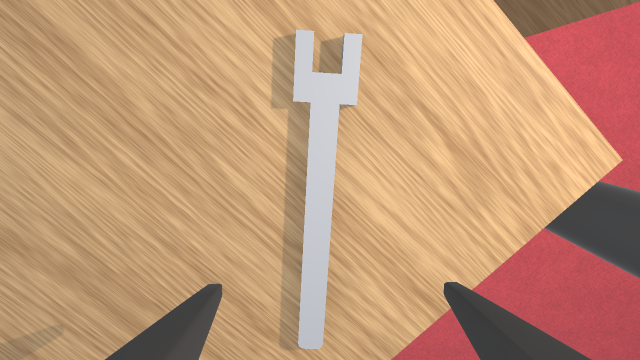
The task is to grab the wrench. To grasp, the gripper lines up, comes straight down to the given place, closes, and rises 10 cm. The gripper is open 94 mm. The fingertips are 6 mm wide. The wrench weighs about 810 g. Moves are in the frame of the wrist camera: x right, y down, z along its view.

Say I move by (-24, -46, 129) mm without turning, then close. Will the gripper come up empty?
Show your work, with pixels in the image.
Open fingertips: (238, 180) and (355, 180)
Their height above the table: 28 mm
Way in: clear.
Between the pads: nothing. They close 14 mm short of it.
Answer: Yes.
